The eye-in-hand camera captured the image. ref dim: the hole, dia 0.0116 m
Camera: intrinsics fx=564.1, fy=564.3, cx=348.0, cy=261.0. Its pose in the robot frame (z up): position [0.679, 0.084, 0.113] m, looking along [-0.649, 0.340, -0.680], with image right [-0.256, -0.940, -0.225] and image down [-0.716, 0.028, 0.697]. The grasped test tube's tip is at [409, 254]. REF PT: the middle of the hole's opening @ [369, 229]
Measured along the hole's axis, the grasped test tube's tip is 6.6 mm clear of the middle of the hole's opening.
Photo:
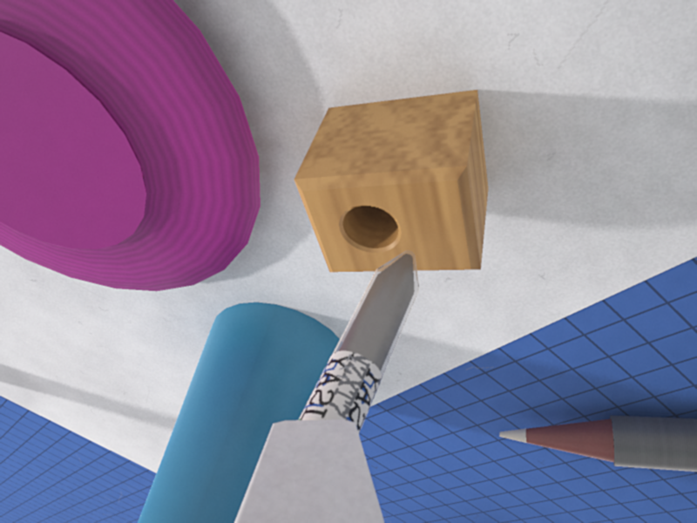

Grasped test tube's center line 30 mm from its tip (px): [350, 379]
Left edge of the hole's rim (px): [342, 222]
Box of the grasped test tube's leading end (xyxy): [404, 250, 414, 258]
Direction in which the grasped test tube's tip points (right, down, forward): [0.38, -0.66, 0.65]
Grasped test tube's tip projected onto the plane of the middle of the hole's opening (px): [414, 231]

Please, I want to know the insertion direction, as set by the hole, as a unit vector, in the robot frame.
[0.00, 0.00, -1.00]

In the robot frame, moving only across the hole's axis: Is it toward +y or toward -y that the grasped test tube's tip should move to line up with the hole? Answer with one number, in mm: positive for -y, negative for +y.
-9

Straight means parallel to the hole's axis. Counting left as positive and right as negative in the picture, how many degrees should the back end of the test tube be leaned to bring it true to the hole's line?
-9°

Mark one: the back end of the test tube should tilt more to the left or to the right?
right

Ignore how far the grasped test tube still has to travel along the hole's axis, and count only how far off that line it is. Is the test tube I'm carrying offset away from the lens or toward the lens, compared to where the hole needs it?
It's offset toward the lens.

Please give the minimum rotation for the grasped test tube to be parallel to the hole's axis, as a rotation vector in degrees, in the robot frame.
[9, -3, 0]
